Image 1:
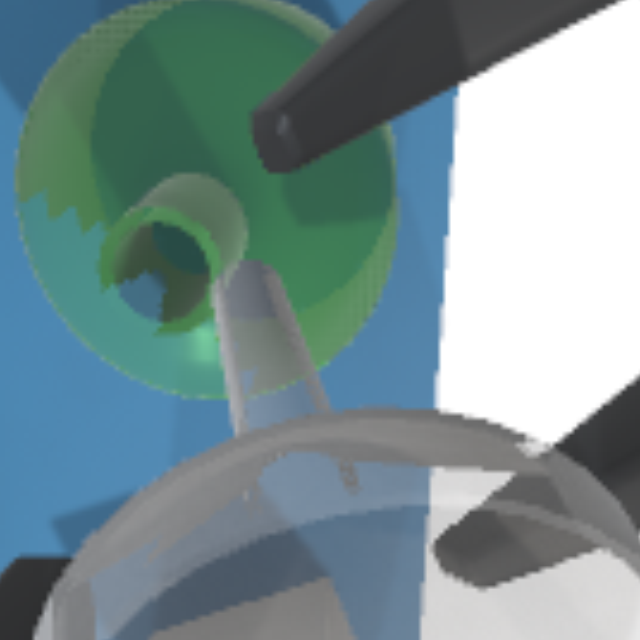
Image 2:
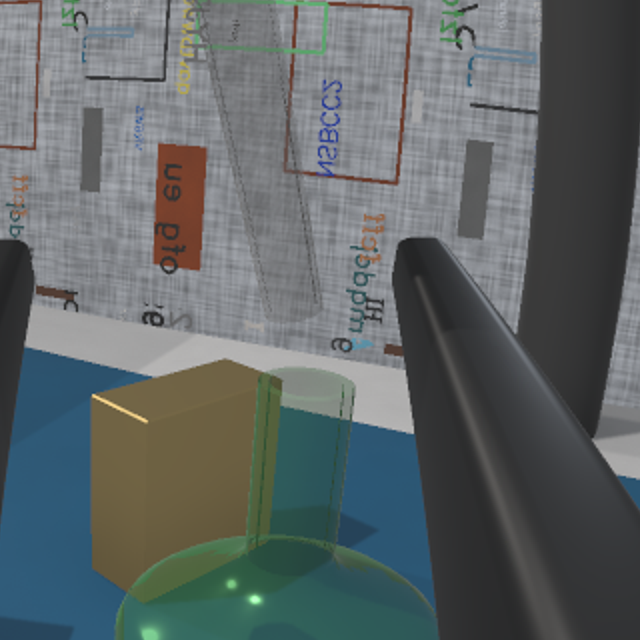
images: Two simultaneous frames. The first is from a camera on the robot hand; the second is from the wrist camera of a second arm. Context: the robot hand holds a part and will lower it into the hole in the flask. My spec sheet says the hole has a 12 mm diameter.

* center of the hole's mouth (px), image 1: [161, 272]
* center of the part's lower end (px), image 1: [247, 294]
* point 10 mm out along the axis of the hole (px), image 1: [148, 289]
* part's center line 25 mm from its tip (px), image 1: [276, 397]
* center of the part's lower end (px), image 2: [294, 311]
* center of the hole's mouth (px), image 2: [306, 383]
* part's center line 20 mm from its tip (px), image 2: [268, 172]
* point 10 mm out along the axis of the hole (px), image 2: [312, 322]
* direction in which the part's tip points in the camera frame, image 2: [0.19, 0.91, 0.36]
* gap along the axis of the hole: 14.7 mm
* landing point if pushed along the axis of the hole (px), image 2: [285, 409]
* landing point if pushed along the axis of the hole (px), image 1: [259, 268]
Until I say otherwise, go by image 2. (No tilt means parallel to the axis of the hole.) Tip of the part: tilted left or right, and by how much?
Right by 14°
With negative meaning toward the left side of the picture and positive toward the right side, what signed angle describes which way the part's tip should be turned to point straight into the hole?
-14°
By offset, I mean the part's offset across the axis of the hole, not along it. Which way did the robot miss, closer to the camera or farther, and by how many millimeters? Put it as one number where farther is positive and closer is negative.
-11.8 mm
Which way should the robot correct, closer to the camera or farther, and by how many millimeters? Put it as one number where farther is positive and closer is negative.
+11.8 mm
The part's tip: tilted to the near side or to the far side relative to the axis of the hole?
far side
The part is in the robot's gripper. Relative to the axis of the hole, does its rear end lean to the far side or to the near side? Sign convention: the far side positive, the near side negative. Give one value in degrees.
-8
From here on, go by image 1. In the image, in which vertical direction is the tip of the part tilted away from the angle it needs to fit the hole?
Up
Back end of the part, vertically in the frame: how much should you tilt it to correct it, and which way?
11°, up
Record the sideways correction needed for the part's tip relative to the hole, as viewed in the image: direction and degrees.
Right, 11°
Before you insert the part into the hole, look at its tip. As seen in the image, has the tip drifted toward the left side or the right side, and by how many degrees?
The left side, 11 degrees
